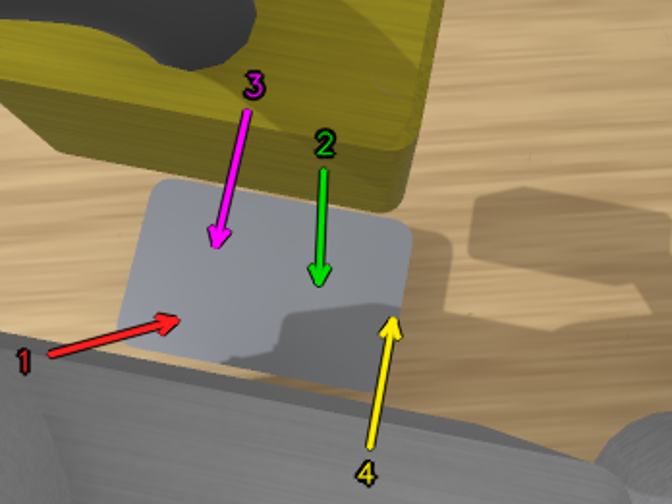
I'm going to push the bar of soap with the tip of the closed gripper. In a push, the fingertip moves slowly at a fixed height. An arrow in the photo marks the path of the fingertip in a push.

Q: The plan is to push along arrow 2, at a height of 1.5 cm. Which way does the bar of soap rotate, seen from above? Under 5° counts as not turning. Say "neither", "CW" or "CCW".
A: CW
